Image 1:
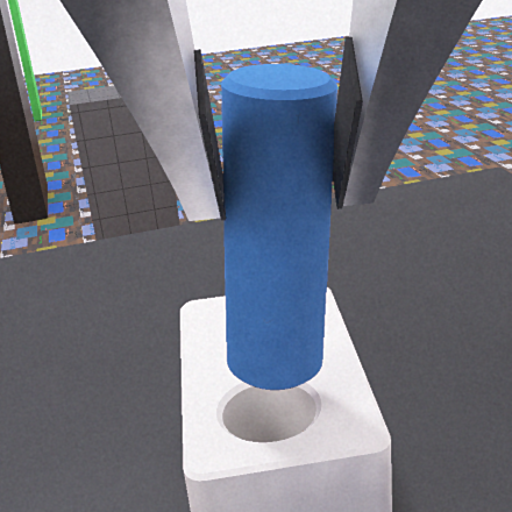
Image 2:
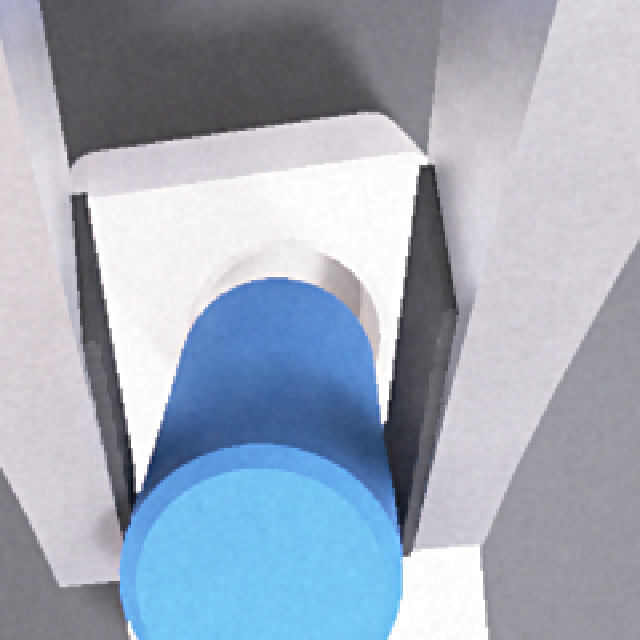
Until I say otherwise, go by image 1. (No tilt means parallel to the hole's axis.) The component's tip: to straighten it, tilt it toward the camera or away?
Toward, by 2°.
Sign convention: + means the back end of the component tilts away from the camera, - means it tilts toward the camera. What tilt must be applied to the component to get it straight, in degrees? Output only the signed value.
+2
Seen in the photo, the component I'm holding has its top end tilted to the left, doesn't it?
No
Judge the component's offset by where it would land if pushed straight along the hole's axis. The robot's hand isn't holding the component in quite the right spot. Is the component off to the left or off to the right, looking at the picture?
It's off to the right.
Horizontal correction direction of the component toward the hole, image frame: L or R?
L
